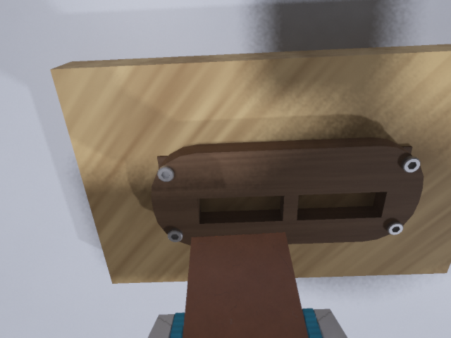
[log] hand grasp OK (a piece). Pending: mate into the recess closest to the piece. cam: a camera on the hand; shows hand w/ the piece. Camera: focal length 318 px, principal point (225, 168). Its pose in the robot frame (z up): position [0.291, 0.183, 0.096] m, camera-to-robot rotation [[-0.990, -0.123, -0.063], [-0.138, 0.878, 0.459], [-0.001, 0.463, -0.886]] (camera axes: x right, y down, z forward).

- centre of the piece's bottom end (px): (238, 243)
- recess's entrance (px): (240, 210)
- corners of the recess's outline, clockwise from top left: (196, 198), (284, 195), (283, 221), (199, 223)
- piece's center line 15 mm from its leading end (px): (242, 298)
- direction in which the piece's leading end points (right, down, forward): [-0.02, -0.61, 0.79]
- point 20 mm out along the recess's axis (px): (244, 258)
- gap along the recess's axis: 13.3 mm
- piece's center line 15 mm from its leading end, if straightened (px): (241, 290)
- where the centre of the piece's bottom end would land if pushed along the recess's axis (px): (237, 213)

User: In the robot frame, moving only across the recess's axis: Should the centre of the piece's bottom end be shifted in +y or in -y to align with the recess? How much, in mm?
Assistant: 1.3 mm -y

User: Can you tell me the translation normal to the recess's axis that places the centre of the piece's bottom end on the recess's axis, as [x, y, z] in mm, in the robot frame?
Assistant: [-0.9, -1.3, 0.0]

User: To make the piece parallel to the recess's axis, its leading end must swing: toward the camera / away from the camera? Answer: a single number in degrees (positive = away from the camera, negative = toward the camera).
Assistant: +10

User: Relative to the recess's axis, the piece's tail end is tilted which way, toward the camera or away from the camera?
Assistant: away

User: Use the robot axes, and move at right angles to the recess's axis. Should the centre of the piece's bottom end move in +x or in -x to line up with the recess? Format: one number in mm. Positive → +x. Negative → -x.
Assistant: -0.9

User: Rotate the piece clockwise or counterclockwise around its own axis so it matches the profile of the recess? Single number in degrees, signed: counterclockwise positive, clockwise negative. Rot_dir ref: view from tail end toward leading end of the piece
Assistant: -1

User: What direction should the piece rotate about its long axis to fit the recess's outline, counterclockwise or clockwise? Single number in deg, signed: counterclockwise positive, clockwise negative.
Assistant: -1

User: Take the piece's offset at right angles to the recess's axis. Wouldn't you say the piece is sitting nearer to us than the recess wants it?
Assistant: No

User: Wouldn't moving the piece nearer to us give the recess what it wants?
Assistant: Yes
